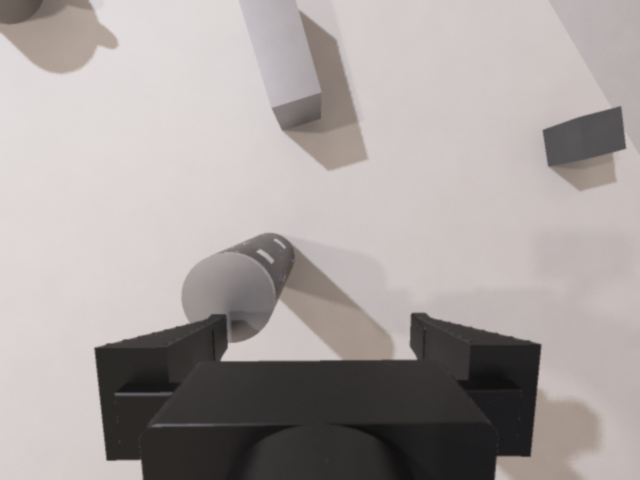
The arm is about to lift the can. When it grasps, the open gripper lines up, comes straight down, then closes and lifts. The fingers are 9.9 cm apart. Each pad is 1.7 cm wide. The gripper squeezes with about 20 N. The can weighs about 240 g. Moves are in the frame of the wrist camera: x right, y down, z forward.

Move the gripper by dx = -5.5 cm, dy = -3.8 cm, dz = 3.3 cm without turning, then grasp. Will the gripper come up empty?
No.

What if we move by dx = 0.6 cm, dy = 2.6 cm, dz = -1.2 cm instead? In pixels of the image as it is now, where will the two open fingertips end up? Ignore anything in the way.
(231, 393) and (430, 391)

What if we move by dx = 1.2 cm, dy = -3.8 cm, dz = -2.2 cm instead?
(237, 264) and (452, 263)

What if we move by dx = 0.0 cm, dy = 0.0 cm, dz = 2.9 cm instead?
(243, 316) and (394, 315)

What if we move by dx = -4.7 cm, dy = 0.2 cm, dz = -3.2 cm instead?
(89, 361) and (324, 359)

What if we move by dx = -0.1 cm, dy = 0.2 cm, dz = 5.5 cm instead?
(251, 308) and (383, 307)

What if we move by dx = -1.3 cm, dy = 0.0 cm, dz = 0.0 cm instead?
(203, 331) and (385, 330)

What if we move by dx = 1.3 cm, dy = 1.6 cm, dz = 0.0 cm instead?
(251, 360) and (433, 359)

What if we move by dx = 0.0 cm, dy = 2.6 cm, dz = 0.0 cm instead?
(227, 380) and (409, 378)
